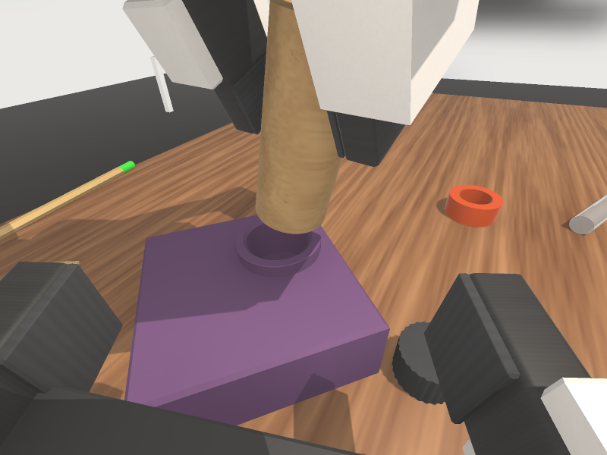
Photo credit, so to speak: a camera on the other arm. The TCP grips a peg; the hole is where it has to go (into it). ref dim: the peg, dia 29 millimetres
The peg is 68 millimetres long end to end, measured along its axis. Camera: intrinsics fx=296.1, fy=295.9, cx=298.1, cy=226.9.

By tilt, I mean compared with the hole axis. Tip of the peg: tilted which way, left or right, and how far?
10° to the left

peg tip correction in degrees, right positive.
10

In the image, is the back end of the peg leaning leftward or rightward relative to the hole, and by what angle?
Rightward, 10°

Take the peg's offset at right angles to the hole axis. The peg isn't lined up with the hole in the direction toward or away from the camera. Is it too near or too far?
Too near

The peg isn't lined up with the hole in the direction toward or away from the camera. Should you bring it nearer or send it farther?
Farther

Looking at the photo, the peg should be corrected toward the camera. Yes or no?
No

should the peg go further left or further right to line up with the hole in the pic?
further left

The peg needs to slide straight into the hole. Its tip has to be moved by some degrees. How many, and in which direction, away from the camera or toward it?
8 degrees, toward the camera.
